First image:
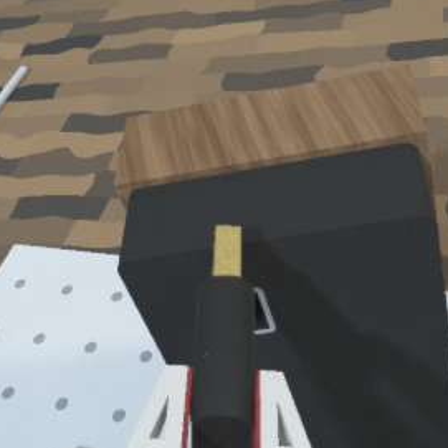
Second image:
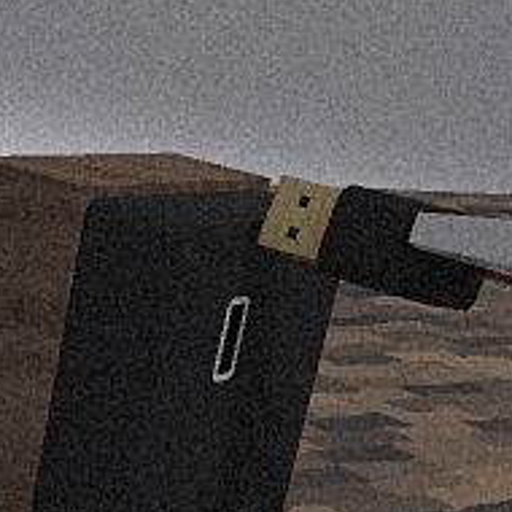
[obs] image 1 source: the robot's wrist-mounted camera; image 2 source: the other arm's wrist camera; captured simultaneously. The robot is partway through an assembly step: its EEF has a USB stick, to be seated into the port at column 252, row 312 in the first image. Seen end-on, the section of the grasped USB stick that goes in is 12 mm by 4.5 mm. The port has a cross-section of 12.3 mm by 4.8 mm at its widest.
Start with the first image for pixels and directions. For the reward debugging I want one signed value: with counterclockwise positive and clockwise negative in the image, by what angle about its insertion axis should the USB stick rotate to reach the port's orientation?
18°
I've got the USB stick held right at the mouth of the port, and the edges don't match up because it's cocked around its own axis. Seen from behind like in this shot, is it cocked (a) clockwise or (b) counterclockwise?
a
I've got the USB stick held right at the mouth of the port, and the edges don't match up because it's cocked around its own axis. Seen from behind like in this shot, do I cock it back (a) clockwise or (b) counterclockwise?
b
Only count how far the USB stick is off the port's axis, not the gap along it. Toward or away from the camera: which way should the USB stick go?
Away from the camera
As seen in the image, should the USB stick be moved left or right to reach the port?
Right
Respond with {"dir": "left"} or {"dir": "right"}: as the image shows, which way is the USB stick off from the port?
{"dir": "left"}
